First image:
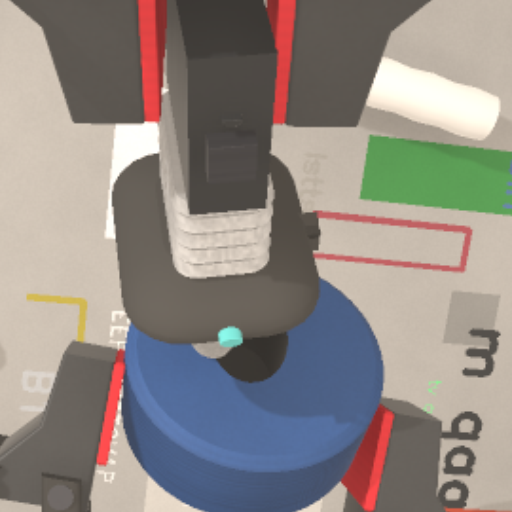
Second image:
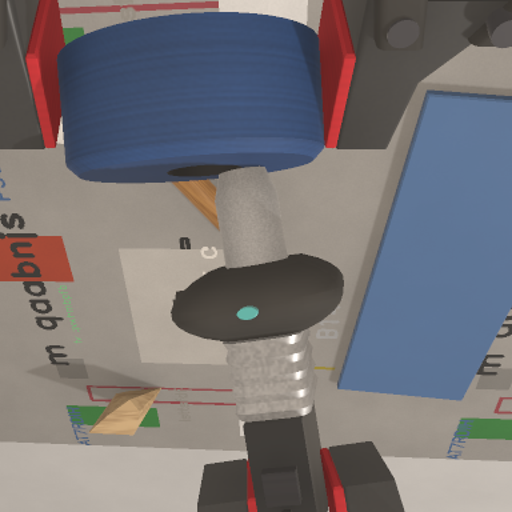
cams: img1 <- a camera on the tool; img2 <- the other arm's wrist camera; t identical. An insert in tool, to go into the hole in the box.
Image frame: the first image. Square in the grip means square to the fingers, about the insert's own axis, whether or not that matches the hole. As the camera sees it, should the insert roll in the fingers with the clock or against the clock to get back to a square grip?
with the clock
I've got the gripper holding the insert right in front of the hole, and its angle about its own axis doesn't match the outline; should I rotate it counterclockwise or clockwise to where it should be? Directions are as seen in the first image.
Rotate it 8° clockwise.
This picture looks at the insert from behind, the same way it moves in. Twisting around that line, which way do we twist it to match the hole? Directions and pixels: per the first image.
Clockwise.
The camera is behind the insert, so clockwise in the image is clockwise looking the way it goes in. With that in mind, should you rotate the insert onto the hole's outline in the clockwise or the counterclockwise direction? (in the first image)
Rotate it in the clockwise direction.
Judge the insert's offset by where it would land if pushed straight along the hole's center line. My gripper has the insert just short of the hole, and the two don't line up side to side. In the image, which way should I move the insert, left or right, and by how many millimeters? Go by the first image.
Right, 7.0 mm
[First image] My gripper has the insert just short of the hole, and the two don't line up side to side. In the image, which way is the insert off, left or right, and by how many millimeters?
Left, 7.0 mm
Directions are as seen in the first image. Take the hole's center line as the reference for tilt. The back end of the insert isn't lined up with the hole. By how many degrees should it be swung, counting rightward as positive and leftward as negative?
+6°
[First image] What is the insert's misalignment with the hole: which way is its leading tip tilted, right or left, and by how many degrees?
Right, 6 degrees
